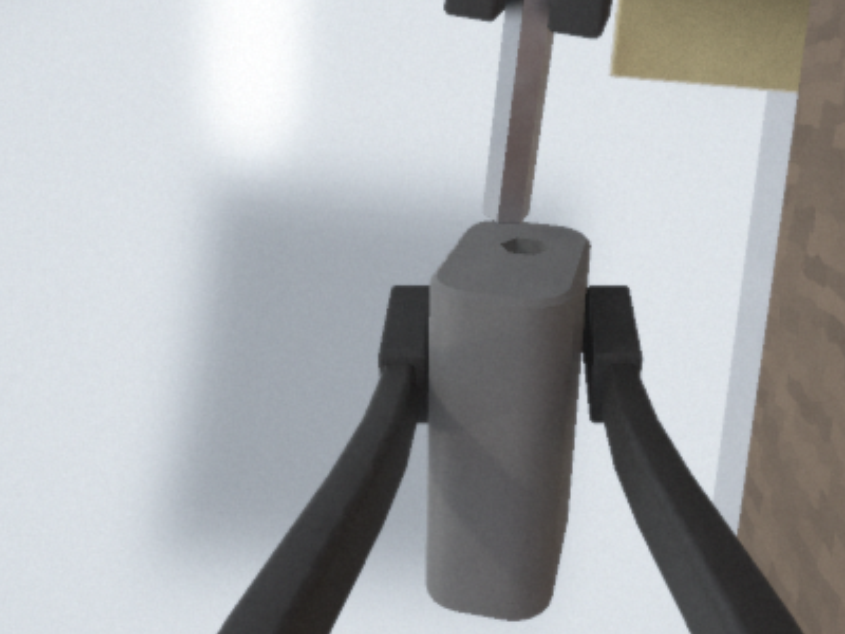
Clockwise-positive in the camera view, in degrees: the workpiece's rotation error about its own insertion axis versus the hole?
-21°

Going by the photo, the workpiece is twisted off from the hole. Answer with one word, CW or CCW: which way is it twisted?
CCW

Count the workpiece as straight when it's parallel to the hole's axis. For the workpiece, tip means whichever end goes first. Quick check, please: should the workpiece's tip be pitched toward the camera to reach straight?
Yes

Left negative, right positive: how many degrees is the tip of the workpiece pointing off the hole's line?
-4°

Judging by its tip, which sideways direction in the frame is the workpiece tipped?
Left

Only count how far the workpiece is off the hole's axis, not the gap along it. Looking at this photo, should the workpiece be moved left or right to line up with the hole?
It should be moved right.
